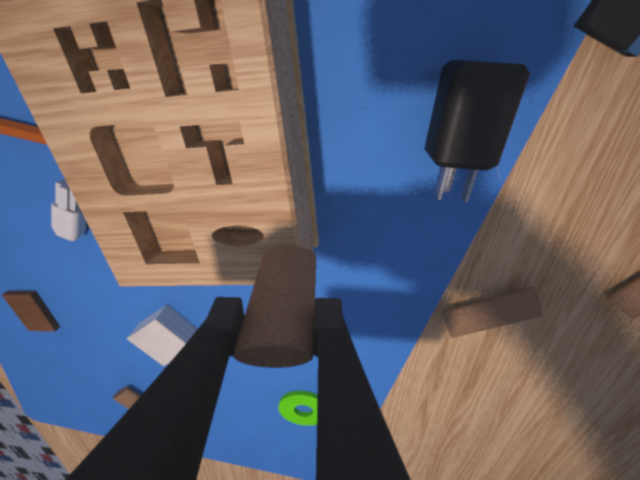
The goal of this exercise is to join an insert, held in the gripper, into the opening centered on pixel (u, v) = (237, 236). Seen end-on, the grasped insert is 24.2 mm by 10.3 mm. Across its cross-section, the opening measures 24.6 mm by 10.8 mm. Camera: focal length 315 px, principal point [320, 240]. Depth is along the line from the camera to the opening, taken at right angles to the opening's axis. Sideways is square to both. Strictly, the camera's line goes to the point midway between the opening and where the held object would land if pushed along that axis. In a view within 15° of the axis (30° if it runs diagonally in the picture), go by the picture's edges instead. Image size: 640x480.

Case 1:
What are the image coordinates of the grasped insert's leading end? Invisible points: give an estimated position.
[289, 255]
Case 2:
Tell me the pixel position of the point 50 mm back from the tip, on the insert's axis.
[275, 341]
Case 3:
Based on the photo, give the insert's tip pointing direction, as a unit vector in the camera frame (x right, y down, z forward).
[0.01, -0.50, 0.86]
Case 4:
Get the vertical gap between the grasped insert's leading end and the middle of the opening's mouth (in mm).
2.3 mm
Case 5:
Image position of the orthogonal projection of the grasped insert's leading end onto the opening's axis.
[235, 238]
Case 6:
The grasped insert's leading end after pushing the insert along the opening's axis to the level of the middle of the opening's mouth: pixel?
[290, 252]
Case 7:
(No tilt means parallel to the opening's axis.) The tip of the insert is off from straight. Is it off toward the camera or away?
away
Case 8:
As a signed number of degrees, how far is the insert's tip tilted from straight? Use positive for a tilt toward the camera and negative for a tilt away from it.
-2°
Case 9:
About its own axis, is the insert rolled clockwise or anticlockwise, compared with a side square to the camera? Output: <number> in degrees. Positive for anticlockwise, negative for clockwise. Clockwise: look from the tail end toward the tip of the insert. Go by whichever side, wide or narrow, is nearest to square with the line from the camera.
10
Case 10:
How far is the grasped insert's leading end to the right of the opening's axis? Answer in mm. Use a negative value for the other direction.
24.9
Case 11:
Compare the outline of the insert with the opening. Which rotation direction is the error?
Clockwise
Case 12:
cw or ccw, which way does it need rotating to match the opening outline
ccw
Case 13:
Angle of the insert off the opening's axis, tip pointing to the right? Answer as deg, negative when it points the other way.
-4
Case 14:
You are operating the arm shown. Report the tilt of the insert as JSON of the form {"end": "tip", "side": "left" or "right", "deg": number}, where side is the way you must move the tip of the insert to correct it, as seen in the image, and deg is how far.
{"end": "tip", "side": "right", "deg": 4}
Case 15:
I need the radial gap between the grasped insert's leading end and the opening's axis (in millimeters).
25.3 mm
